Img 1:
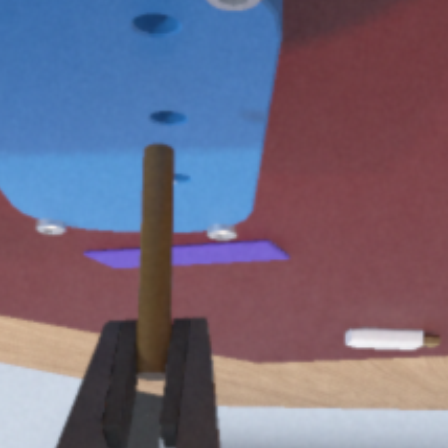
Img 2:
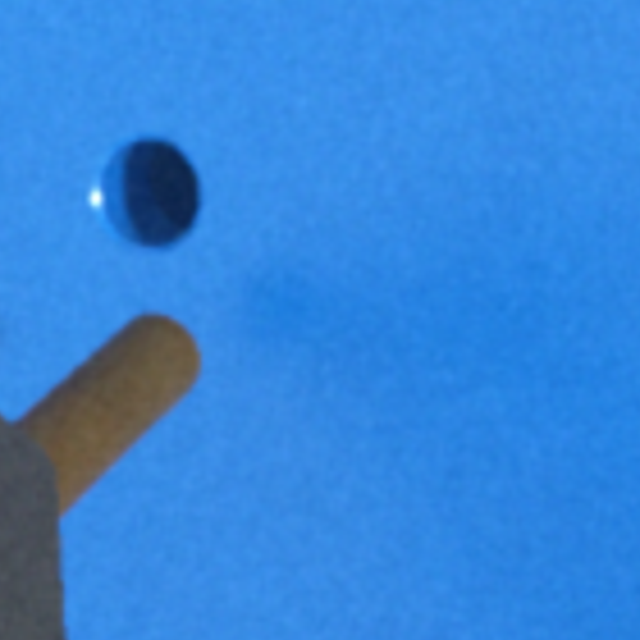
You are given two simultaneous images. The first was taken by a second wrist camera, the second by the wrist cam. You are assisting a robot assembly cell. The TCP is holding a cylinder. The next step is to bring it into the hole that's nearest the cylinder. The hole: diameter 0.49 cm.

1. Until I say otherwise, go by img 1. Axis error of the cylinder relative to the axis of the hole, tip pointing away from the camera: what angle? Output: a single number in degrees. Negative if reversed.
9
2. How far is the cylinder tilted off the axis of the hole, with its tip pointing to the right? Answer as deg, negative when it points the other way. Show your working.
Tip at (158, 151)
20 mm back along its center line: (155, 300)
If it were straight, that would be at (151, 306)
The difference has a component of 3.3 px to the right
At about 8.27 px/mm, that's 3.3 / 8.27 = 0.4 mm
Its rear end leans asin(0.4 / 20) = 1° that way, so its tip points to the left
Answer: -1
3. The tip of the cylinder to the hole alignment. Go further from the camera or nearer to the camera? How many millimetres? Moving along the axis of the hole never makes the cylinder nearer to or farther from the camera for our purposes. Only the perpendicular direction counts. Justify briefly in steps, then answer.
Img 1: tip at (158, 151), hole at (167, 118)
Img 2: tip at (157, 357), hole at (146, 194)
Let g be the gap along the axis, d the offset away from img 1's camera, and s the offset to the right in img 1
s ≈ -1.0 mm
In img 1 it looks 4.1 mm out along the axis: 0.93 g + 0.36 d = 4.1
In img 2 it looks 6.9 mm across the axis (down is positive): -1.0 d + 0.07 s = 6.9
Solving: g = 7.1 mm, d = -7.0 mm
Answer: Further, 7.0 mm
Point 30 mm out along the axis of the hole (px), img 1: (158, 337)
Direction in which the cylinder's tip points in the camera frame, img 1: [0.01, -0.94, 0.34]
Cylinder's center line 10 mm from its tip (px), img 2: (70, 438)
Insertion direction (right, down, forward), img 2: [0.45, -0.17, 0.88]
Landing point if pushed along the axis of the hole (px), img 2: (219, 330)
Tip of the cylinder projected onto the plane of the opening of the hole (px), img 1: (161, 98)
